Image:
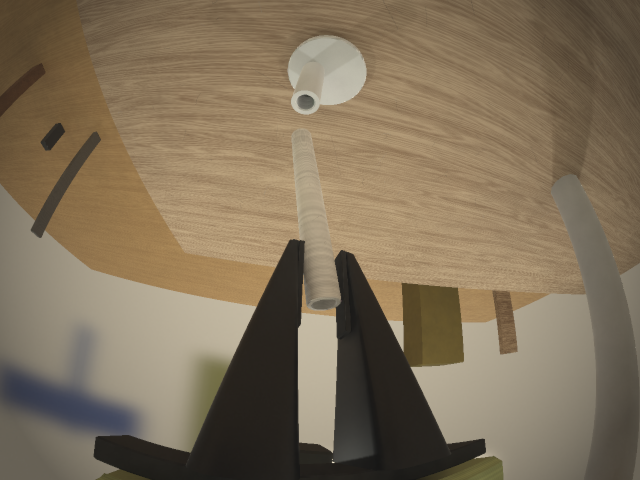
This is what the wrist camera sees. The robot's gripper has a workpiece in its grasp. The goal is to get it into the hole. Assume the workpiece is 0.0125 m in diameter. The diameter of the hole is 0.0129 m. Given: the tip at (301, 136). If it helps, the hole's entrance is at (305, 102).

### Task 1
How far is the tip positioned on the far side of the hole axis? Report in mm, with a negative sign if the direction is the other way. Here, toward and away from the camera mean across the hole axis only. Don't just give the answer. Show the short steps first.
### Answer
Tip at (301, 136), hole at (305, 102)
Gap along the axis ≈ 38.0 mm
Pushed straight in, it lands at (308, 106)
Its miss has a component of 3.4 px away from the camera
Scale that way ≈ 1.14 px/mm
Offset = 3.4 / 1.14 = 3.0 mm
Answer: 3.0

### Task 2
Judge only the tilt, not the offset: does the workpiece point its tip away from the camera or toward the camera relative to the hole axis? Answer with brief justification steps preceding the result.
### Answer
Tip at (301, 136)
50 mm back along its center line: (308, 189)
If it were straight, that would be at (289, 197)
The difference has a component of 9.5 px toward the camera
At about 1.3 px/mm, that's 9.5 / 1.3 = 7.3 mm
Its tail end leans asin(7.3 / 50) = 8° that way, so its tip points away from the camera
Answer: Away

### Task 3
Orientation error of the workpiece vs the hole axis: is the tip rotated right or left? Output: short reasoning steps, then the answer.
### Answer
Tip at (301, 136)
50 mm back along its center line: (308, 189)
If it were straight, that would be at (289, 197)
The difference has a component of 16.9 px right
At about 2.03 px/mm, that's 16.9 / 2.03 = 8.3 mm
Its tail end leans asin(8.3 / 50) = 10° that way, so its tip points left
Answer: Left

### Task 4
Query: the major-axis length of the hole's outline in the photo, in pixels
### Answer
18 px

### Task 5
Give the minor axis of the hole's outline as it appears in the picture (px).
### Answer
15 px

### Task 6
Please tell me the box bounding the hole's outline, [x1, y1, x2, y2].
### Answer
[296, 95, 314, 110]
